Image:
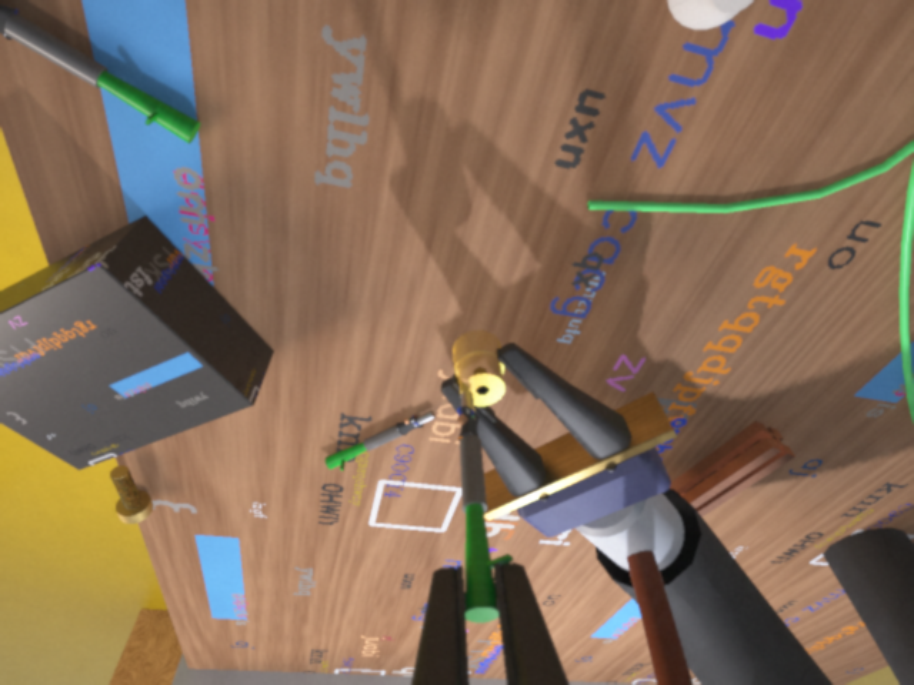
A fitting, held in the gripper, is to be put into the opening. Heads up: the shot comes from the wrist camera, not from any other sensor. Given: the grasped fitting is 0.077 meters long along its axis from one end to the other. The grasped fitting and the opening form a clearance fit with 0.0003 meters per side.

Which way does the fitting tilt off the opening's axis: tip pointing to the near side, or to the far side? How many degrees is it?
1° to the far side
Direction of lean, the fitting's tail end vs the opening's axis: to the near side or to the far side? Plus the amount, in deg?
1° to the near side
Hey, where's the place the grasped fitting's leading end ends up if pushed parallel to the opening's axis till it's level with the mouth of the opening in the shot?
x=466, y=391
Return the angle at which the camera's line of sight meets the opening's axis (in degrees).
46
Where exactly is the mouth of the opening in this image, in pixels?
x=482, y=390
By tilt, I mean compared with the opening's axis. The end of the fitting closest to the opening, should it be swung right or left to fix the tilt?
It should be swung left.
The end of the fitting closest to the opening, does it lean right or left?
It leans right.
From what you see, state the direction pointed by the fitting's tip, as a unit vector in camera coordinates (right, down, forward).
[-0.03, -0.63, 0.78]
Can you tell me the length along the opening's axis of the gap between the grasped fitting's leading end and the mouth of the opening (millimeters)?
2
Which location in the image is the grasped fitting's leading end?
x=467, y=394
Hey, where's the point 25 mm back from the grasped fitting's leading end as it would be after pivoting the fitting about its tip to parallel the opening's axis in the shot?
x=472, y=449
